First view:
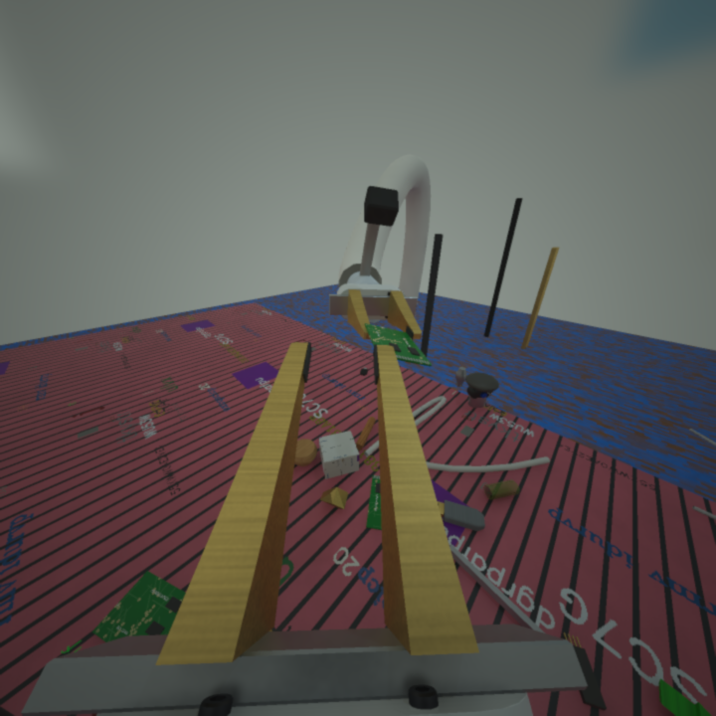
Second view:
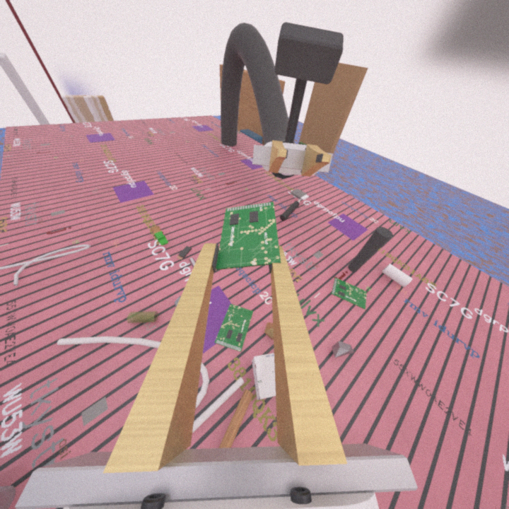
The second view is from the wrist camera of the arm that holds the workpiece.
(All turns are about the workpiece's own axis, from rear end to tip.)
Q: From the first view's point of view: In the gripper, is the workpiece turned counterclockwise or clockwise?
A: clockwise

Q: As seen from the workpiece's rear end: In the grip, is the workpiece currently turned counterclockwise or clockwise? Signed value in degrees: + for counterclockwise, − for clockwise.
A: 12

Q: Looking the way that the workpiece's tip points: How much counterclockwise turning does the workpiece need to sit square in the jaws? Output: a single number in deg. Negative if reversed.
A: -12

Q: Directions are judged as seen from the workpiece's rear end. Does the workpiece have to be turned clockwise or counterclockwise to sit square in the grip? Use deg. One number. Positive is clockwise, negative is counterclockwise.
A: 12
